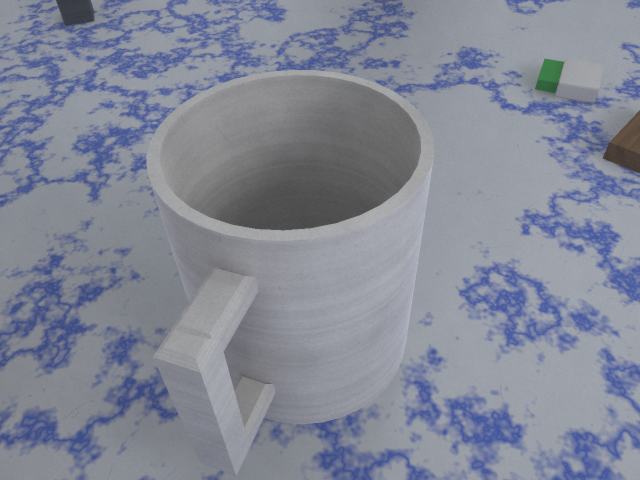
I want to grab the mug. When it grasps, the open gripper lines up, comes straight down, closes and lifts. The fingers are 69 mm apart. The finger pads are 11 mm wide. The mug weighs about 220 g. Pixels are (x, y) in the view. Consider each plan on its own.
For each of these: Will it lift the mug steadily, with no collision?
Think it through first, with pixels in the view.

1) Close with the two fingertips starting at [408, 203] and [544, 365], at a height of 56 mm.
Way in: a finger hits the mug at [409, 117].
Answer: No

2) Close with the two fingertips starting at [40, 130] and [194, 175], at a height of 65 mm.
Way in: a finger hits the mug at [184, 106].
Answer: No

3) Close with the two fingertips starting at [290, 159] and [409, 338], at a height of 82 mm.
Way in: clear.
The fingers overlap it by 9 mm from their tips.
Width at the pads: 3 mm
Once gripped, the pads press on it head-on.
Weight: about 220 g
Center of mass: [293, 276], 34 mm horizontally from the middle of where it's gripped
The pads can hold that.
Answer: Yes
